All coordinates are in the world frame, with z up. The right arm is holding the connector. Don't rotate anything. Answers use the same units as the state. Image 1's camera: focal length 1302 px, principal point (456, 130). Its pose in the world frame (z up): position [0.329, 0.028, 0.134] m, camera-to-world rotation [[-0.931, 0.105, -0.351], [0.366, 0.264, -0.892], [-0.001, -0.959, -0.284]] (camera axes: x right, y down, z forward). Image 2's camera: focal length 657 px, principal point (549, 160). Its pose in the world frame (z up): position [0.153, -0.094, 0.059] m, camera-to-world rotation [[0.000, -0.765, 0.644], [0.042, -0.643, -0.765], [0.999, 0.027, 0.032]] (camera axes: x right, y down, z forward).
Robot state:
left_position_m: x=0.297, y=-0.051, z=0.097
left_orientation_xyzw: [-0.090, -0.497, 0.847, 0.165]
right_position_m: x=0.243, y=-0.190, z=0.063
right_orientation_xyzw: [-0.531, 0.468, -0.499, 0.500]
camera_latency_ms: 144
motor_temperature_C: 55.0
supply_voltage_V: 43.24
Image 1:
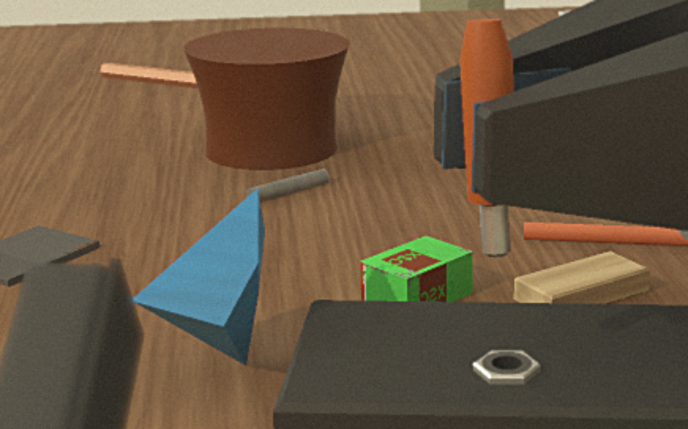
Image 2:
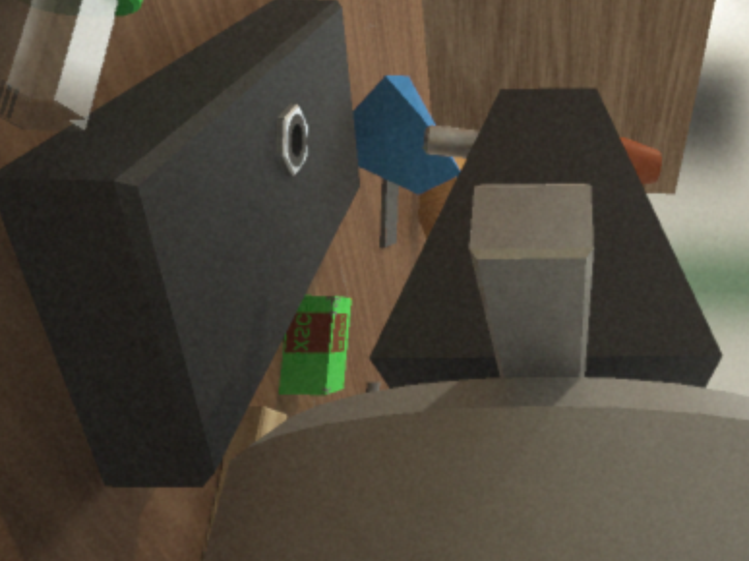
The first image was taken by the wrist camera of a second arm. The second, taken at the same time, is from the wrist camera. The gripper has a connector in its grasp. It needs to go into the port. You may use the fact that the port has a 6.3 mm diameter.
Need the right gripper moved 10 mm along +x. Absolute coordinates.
x=0.253, y=-0.190, z=0.063
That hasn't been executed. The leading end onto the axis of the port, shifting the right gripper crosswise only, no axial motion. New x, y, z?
x=0.241, y=-0.189, z=0.063
